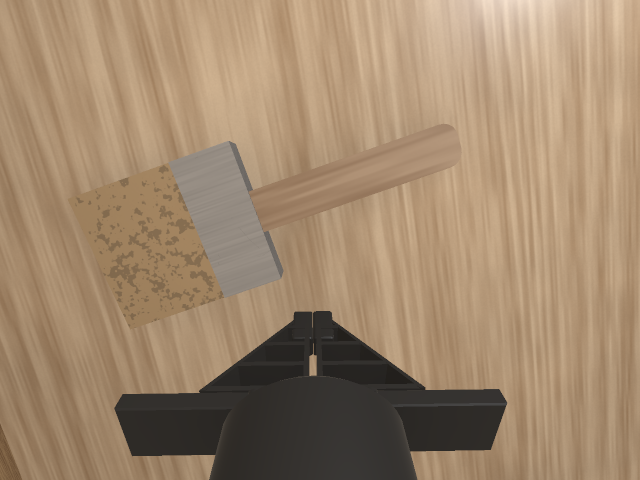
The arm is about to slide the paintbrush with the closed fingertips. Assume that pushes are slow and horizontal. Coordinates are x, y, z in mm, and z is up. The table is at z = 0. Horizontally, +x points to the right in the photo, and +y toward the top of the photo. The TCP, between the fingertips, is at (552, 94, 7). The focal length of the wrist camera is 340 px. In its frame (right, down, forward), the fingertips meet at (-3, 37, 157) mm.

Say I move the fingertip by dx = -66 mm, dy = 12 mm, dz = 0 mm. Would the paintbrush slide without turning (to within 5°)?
No.

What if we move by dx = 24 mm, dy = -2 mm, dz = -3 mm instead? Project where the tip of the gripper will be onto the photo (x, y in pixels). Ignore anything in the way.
(363, 320)

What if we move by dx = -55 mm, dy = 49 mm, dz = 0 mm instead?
(184, 214)

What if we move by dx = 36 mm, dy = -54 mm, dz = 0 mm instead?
(385, 421)

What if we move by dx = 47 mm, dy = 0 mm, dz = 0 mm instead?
(414, 318)
